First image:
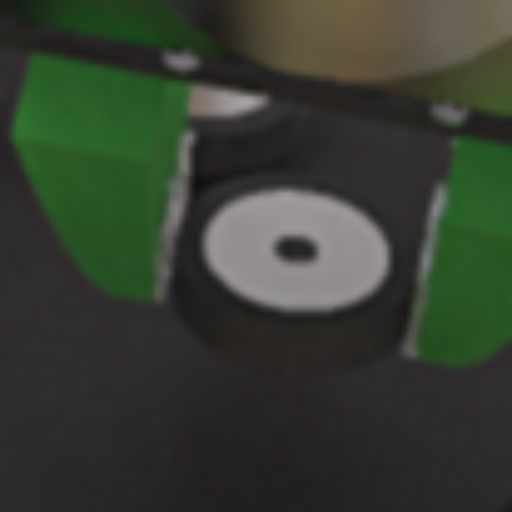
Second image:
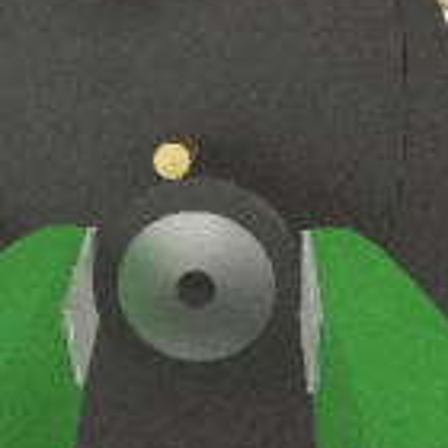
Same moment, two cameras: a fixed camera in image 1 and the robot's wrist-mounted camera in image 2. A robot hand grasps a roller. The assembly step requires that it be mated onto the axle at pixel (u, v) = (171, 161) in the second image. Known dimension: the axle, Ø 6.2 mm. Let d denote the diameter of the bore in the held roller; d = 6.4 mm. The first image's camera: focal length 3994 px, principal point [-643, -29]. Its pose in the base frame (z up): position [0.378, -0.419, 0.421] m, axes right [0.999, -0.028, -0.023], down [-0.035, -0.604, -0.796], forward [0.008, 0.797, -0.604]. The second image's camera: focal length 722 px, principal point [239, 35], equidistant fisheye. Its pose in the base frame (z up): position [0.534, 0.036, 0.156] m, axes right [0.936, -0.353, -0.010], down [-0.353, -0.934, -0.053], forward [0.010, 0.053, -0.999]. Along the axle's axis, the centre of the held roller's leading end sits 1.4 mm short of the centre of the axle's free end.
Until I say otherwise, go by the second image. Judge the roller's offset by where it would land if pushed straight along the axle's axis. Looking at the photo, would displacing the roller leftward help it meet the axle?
Yes
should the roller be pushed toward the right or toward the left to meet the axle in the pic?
toward the left
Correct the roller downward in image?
No
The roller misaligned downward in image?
Yes
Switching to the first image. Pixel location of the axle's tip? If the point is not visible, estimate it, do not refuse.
[275, 214]
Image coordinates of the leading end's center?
[290, 299]
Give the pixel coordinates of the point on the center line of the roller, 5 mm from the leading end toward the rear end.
[293, 272]
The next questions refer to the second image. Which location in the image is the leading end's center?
[201, 273]
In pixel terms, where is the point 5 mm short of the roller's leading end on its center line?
[198, 281]
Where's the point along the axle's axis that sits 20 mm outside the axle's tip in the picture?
[157, 177]
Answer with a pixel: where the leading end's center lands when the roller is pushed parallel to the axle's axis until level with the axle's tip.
[201, 271]
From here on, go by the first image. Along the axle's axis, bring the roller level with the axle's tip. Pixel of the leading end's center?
[289, 306]
